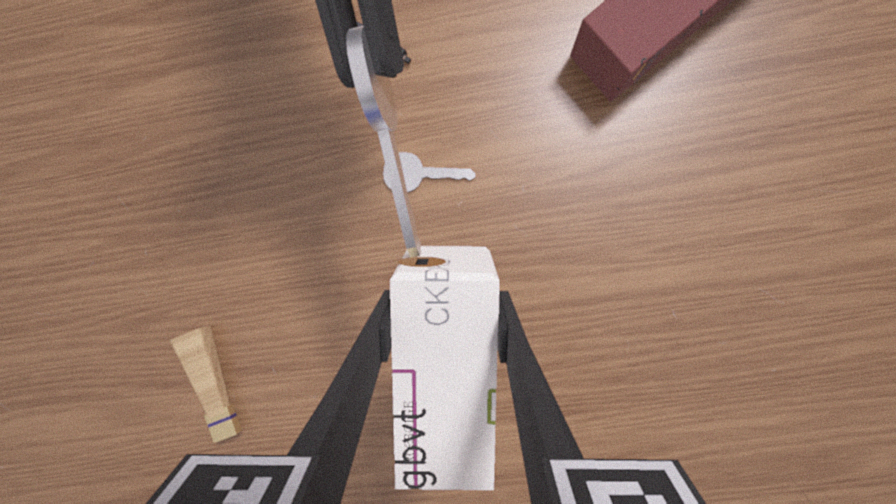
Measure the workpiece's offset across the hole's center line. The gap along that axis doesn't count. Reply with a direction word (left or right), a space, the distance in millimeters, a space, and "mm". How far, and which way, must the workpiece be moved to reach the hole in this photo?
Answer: right 1.6 mm
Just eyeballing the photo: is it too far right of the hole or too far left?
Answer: It's too far left.
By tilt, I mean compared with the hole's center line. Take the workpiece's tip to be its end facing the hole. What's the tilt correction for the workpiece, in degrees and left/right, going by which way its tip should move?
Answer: 12.6° left
